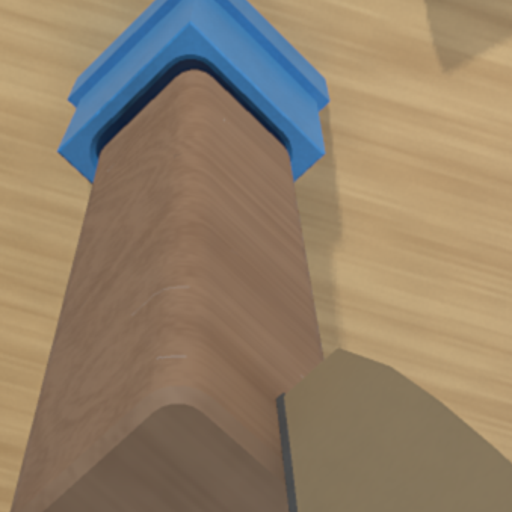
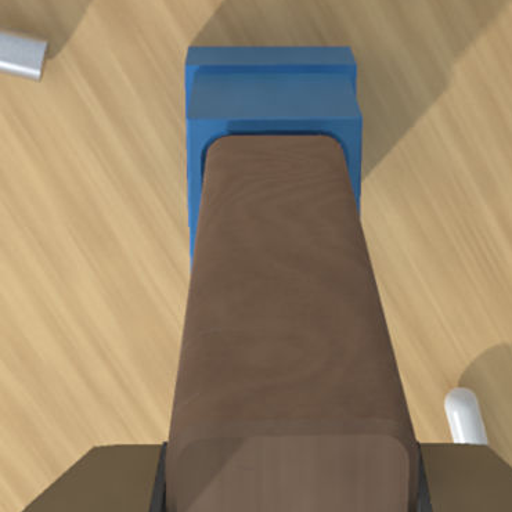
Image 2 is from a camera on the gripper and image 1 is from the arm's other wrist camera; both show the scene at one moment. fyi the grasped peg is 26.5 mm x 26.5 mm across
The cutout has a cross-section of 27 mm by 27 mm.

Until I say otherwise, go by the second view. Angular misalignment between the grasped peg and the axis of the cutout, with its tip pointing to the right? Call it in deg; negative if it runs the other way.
+0.4

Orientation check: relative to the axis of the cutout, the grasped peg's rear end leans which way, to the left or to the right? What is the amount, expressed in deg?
0.4 deg left

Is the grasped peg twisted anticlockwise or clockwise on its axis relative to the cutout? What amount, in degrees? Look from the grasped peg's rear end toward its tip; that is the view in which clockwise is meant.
0.0 deg

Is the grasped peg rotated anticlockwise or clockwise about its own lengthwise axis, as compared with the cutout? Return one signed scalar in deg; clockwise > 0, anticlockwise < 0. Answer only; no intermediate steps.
0.0

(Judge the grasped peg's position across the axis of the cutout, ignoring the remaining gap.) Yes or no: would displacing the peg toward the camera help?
No

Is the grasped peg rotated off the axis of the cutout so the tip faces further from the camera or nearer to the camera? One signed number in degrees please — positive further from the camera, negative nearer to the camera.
+1.8

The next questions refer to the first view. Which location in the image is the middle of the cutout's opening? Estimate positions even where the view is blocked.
[190, 153]

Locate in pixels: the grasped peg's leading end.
[194, 160]

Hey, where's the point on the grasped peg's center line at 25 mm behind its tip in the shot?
[192, 211]

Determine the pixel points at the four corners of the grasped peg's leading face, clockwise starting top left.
[98, 160], [194, 67], [290, 160], [195, 249]

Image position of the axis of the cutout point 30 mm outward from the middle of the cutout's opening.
[182, 211]

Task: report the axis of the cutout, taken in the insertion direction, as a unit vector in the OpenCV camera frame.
[0.01, -0.30, 0.95]

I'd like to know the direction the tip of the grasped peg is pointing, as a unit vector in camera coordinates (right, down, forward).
[-0.02, -0.31, 0.95]

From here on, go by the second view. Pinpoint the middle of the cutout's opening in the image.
[275, 200]

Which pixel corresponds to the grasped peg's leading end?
[275, 199]

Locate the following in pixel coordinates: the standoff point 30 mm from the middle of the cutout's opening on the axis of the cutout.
[279, 259]

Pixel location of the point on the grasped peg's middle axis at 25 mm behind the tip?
[277, 243]

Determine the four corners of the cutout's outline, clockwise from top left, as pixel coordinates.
[205, 135], [344, 134], [342, 262], [207, 264]

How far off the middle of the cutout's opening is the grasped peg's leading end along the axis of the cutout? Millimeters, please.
2.0 mm

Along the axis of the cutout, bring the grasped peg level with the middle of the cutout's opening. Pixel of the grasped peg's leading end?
[275, 195]

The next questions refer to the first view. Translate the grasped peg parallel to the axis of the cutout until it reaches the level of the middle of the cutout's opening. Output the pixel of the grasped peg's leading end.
[195, 157]

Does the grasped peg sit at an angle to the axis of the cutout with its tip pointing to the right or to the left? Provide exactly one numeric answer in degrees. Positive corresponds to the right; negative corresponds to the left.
-1.7

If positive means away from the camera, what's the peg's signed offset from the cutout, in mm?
+0.6 mm

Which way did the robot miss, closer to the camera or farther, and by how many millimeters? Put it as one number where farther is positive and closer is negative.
+0.6 mm

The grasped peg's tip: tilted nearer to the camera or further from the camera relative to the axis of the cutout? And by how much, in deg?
0.7 deg nearer
